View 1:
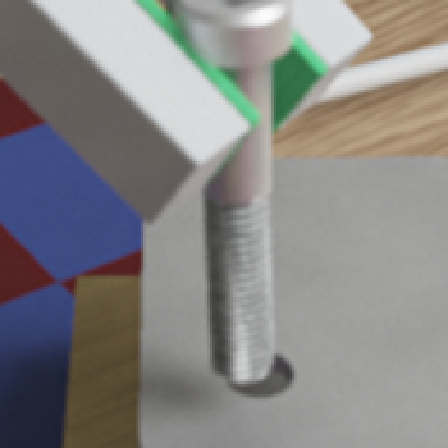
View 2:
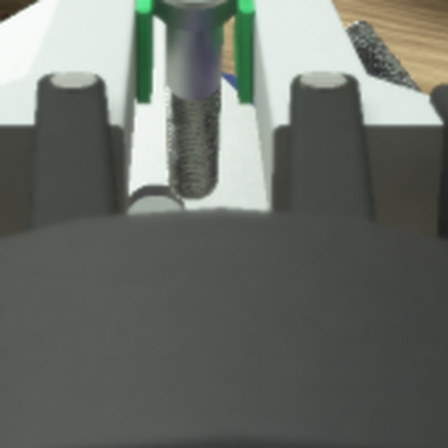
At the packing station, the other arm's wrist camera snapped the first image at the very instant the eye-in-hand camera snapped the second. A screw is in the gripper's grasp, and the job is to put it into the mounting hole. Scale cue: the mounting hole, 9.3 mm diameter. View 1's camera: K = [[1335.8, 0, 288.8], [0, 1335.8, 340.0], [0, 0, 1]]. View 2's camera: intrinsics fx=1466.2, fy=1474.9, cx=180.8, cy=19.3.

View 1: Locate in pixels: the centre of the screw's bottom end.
(241, 364)
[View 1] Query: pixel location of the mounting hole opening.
(258, 373)
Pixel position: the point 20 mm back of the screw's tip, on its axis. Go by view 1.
(238, 234)
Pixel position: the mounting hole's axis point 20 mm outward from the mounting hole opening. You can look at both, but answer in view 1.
(262, 253)
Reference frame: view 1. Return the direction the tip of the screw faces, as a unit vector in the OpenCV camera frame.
[0.00, 0.77, 0.64]
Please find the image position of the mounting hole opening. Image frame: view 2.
(155, 209)
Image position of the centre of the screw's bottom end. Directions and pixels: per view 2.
(192, 179)
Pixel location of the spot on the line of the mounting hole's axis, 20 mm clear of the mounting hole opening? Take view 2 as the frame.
(152, 133)
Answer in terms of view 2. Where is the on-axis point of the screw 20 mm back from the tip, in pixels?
(193, 104)
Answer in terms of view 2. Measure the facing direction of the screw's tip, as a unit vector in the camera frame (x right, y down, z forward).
[0.00, 0.61, 0.79]
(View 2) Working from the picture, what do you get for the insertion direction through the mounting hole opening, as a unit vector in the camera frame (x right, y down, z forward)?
[0.00, 0.64, 0.77]
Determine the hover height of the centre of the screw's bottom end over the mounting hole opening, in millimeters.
6
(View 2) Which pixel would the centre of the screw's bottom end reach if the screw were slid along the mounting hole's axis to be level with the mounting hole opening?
(192, 202)
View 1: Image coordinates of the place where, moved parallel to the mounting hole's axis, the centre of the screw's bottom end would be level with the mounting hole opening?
(241, 401)
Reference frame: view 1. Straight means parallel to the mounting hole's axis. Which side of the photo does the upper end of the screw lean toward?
The left.
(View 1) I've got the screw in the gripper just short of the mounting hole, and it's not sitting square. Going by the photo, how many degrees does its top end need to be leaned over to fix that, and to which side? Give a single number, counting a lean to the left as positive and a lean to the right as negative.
-2°
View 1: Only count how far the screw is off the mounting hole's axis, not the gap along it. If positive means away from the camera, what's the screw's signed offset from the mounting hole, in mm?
-5 mm
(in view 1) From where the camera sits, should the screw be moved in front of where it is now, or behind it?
behind
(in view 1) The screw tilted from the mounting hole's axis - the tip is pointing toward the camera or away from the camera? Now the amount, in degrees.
1 degree toward
